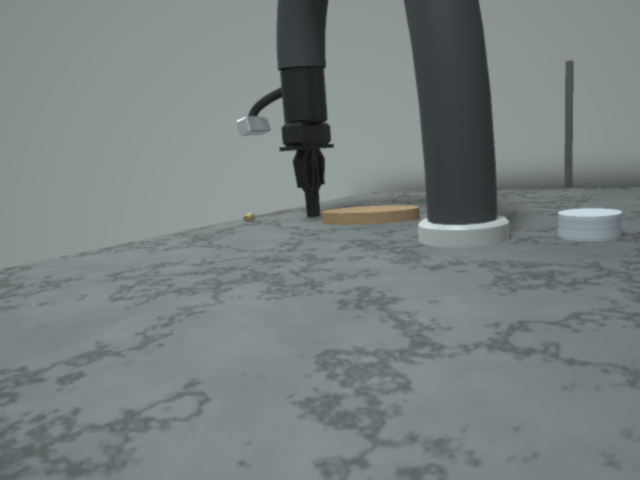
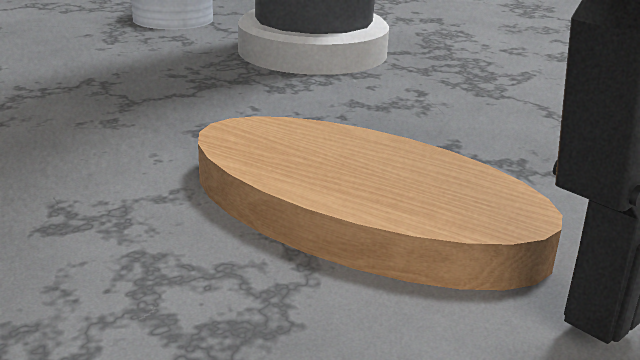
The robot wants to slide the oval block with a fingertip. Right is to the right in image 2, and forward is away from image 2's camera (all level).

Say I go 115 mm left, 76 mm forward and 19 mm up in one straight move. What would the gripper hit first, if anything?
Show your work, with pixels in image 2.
Path of the gripper's tip: [601, 318] to [210, 129]
Height above the table: 6 mm to 25 mm
After 22 mm, a finger hits the oval block at [520, 242].
Answer: The oval block
